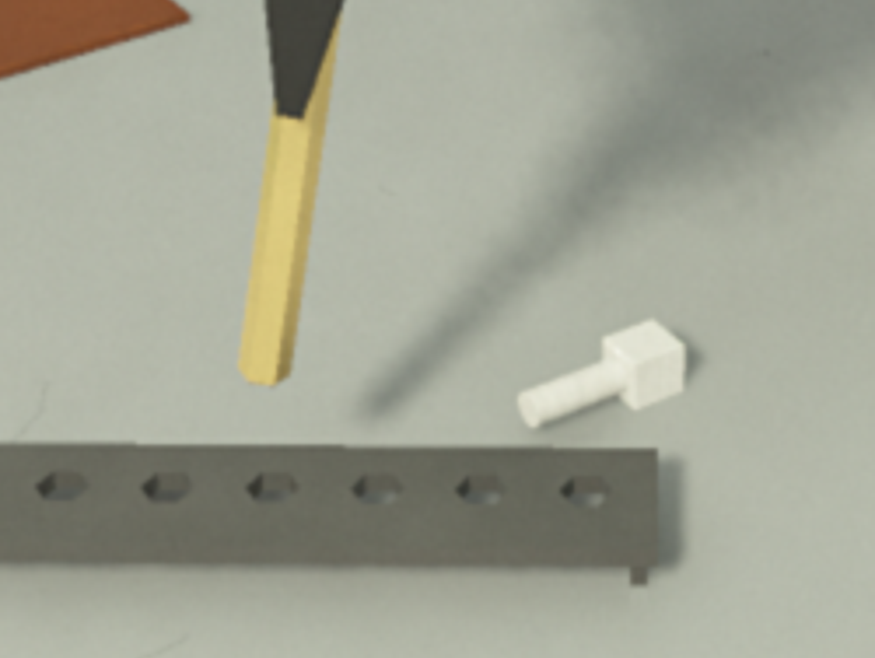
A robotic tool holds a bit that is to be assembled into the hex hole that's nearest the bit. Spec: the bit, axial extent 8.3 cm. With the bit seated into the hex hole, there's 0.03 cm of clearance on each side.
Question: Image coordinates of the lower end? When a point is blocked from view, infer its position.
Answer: [263, 374]
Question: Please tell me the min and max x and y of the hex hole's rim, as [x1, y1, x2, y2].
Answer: [246, 473, 298, 502]
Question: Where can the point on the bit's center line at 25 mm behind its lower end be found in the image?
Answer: [279, 257]
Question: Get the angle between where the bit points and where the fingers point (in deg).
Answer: 0.0
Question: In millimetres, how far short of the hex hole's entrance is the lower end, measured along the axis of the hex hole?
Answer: 26.4 mm
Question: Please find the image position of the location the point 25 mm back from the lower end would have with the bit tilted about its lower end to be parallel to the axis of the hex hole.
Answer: [254, 261]
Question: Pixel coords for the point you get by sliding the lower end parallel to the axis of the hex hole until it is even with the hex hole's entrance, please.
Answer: [273, 487]
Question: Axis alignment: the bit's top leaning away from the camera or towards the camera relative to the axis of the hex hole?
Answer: away
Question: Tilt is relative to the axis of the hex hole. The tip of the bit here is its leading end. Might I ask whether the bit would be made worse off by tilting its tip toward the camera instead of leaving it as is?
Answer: Yes
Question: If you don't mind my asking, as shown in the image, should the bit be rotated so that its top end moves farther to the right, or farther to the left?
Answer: Its top end should move 10.4° farther to the left.
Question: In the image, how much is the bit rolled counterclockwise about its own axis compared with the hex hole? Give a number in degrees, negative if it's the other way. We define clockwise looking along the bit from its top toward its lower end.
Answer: -1.0
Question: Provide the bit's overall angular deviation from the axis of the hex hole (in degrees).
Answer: 10.7
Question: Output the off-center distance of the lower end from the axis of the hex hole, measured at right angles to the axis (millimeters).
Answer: 0.1
